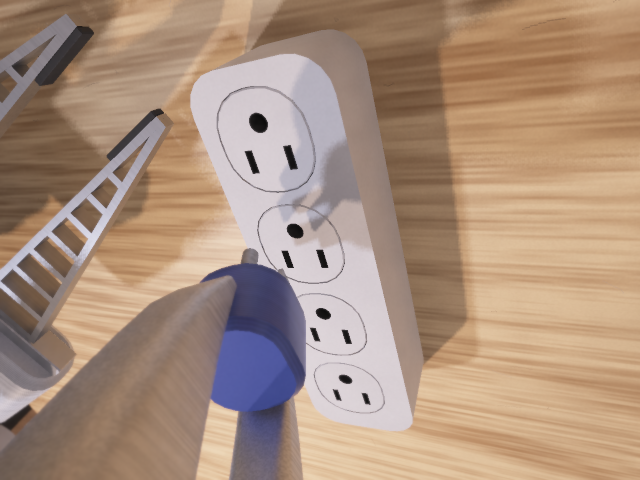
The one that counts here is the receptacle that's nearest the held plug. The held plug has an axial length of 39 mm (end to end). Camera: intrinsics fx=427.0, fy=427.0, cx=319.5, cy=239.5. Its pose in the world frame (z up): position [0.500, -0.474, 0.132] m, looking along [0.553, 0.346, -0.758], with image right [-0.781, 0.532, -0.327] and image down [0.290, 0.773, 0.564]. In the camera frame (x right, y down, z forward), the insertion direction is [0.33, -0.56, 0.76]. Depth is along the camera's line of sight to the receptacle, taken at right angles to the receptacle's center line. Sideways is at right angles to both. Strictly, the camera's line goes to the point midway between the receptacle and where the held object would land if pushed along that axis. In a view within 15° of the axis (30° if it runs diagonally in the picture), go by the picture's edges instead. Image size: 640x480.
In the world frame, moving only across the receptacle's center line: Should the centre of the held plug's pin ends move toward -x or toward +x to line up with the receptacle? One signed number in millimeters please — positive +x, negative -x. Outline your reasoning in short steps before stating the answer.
Move to the right ≈ 7.0 mm, along [-0.46, 0.89, 0.00]
Move further from the camera ≈ -4.0 mm, along [0.89, 0.46, 0.00]
x: 7.0 × -0.46 + -4.0 × 0.89 = -6.8 mm
=> -6.8
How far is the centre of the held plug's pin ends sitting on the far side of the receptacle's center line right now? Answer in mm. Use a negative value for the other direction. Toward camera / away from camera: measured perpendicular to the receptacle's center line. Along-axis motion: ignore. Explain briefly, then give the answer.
Leading end at [258, 268], receptacle at [300, 246]
Gap along the axis ≈ 14.2 mm
Pushed straight in, it lands at [277, 241]
Its miss has a component of 8.9 px further from the camera
Scale that way ≈ 2.24 px/mm
Offset = 8.9 / 2.24 = 4.0 mm
=> 4.0
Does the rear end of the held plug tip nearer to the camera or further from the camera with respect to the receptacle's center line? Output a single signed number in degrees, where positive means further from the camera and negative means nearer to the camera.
-13
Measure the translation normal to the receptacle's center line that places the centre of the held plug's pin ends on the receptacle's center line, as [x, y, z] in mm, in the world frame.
[-6.7, 4.4, 0.0]
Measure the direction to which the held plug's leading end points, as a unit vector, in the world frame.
[0.31, -0.16, -0.94]
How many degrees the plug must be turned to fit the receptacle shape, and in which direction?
3° clockwise
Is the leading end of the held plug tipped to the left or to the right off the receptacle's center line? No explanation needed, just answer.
Left
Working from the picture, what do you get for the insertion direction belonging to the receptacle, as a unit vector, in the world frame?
[0.00, 0.00, -1.00]
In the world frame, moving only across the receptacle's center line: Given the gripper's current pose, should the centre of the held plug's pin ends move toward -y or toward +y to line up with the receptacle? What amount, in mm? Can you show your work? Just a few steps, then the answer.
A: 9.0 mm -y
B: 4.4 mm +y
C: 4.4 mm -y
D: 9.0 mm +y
Move to the right ≈ 7.0 mm, along [-0.46, 0.89, 0.00]
Move further from the camera ≈ -4.0 mm, along [0.89, 0.46, 0.00]
y: 7.0 × 0.89 + -4.0 × 0.46 = 4.4 mm
=> B
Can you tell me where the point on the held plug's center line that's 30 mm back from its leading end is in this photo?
[246, 344]
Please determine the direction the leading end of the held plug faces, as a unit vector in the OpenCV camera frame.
[-0.03, -0.56, 0.83]
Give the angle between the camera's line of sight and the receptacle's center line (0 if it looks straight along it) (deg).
43 degrees
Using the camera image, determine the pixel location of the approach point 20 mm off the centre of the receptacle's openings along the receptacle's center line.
[275, 286]
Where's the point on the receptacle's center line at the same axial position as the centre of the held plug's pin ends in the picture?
[282, 274]
